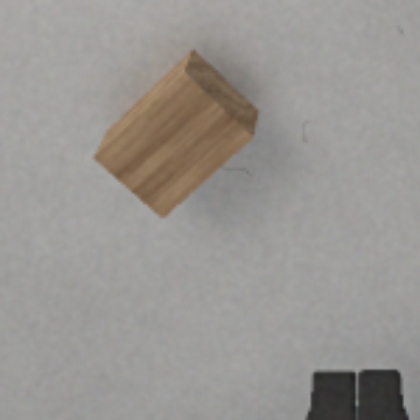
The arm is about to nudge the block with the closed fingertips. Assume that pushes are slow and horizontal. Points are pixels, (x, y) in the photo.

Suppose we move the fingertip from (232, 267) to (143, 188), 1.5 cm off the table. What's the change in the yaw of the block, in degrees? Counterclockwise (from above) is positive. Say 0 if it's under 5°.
-35
